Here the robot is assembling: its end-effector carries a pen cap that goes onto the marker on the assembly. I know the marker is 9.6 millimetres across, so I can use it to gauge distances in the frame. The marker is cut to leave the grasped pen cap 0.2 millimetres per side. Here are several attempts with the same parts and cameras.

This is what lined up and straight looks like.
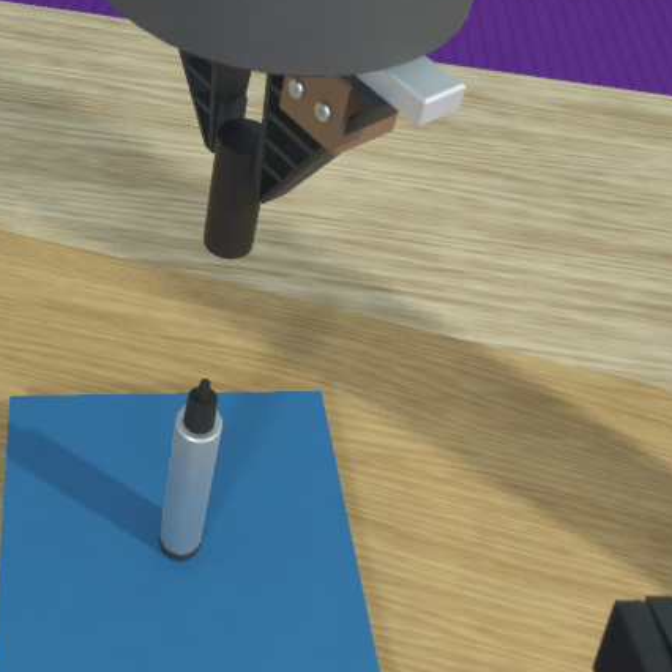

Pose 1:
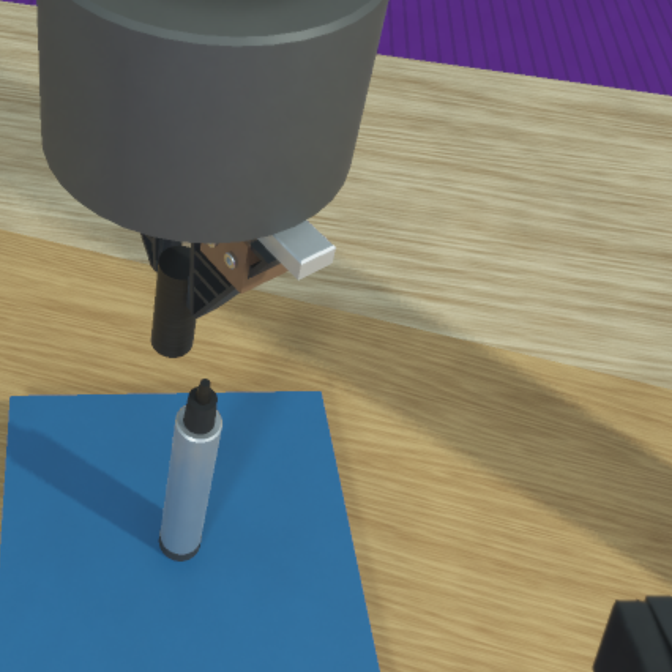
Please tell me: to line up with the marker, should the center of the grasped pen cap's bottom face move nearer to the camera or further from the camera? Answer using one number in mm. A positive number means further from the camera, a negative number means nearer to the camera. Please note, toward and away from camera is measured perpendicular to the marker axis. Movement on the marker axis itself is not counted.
-12.6

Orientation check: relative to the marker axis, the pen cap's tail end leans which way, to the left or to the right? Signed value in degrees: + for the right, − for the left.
0

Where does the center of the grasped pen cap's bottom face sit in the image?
[171, 341]

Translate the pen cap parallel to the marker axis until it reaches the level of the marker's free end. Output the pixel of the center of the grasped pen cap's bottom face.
[171, 342]

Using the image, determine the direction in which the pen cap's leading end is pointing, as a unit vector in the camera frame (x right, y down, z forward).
[-0.09, 0.75, 0.66]

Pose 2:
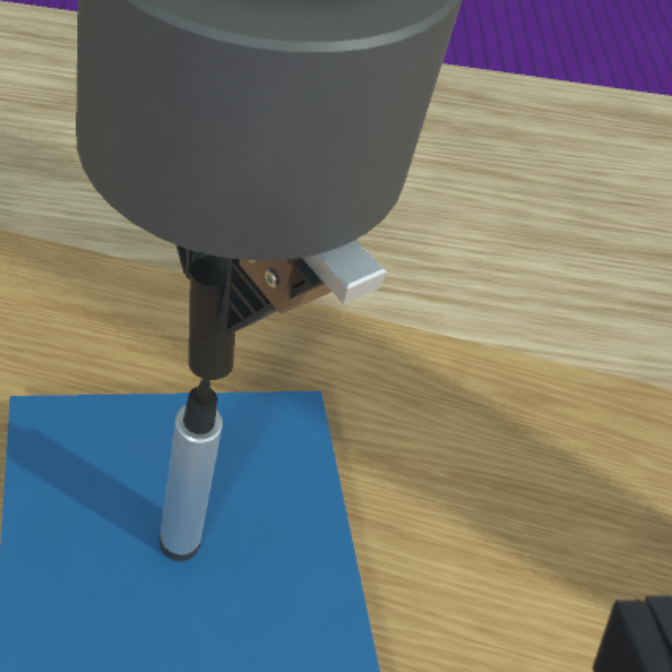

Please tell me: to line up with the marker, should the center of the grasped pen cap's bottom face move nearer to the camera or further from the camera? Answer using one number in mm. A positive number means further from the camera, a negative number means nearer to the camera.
1.3

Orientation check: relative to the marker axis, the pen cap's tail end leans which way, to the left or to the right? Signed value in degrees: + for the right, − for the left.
-5

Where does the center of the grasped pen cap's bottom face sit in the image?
[211, 363]

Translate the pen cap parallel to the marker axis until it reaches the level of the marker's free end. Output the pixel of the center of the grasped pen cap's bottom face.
[207, 386]

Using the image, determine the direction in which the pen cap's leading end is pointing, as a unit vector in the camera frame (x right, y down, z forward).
[-0.01, 0.82, 0.57]

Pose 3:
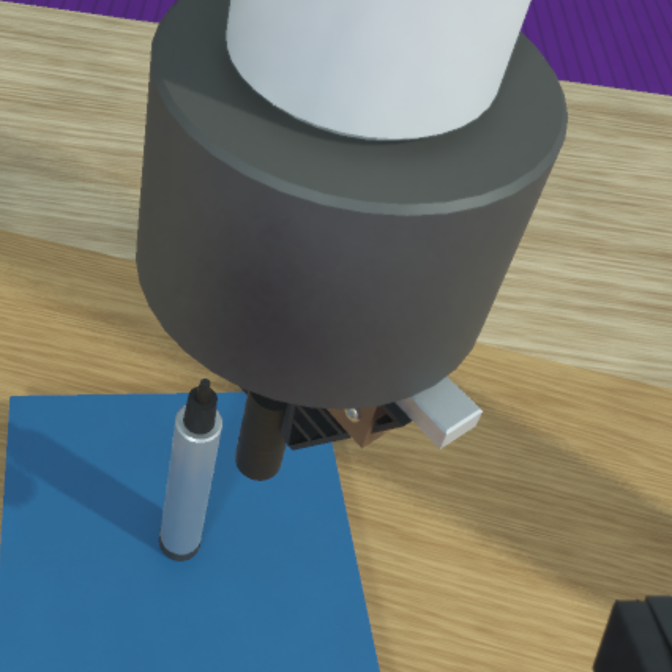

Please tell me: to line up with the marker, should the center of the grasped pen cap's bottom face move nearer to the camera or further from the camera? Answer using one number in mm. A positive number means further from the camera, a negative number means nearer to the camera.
21.2

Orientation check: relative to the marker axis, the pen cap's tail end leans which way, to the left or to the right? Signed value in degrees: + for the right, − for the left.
0

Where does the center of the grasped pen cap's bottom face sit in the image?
[257, 459]

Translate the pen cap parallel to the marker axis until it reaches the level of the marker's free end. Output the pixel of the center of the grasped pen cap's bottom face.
[257, 460]

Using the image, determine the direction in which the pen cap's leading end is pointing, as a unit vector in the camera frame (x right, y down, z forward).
[-0.08, 0.72, 0.69]

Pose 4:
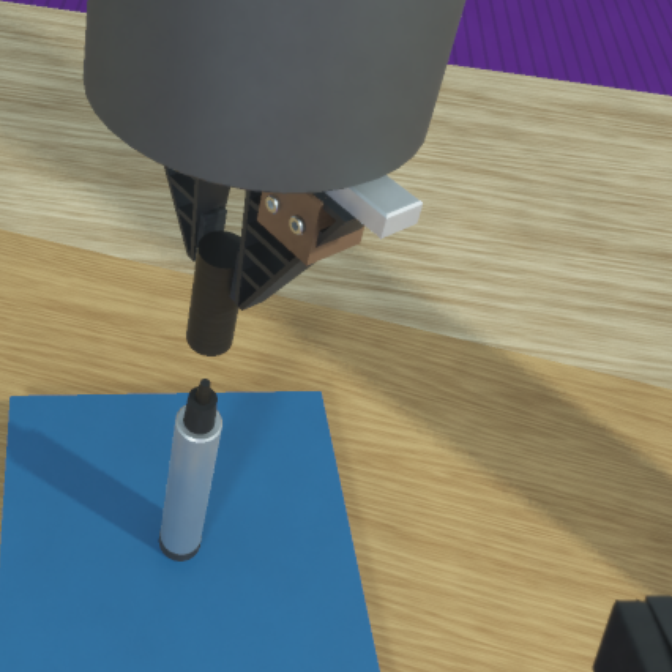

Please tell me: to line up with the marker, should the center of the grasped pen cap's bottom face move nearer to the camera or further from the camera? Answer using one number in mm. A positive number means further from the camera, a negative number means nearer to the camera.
4.6

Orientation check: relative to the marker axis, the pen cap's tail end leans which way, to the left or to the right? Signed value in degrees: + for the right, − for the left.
0

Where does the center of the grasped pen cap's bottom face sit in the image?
[209, 338]

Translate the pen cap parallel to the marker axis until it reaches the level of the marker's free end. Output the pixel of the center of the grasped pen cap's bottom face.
[200, 395]

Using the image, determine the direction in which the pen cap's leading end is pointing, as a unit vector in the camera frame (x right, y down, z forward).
[-0.09, 0.75, 0.66]

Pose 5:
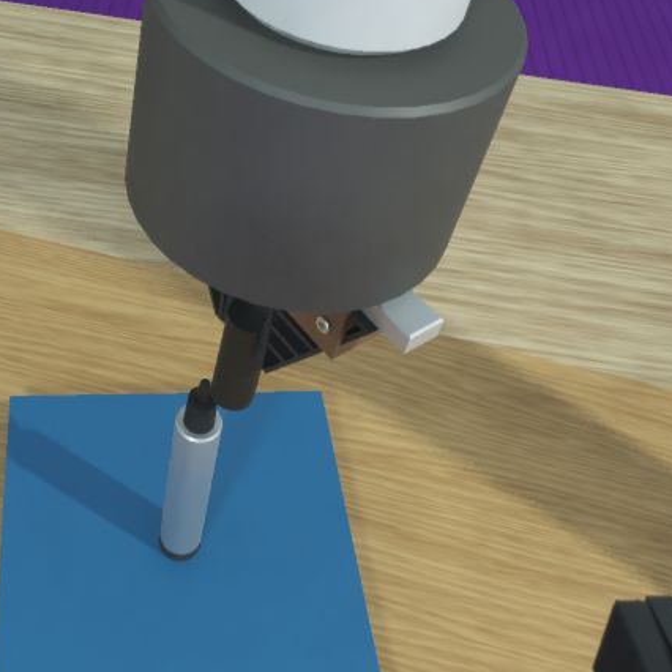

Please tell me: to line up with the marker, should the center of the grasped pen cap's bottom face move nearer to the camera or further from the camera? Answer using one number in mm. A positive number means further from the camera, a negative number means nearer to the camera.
3.2

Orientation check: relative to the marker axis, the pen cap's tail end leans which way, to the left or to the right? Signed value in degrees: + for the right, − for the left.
2

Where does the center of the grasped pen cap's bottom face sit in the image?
[232, 392]

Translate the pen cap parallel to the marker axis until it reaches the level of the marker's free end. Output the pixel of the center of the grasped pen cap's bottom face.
[231, 397]

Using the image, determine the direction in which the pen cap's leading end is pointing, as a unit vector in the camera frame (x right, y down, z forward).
[-0.12, 0.75, 0.65]
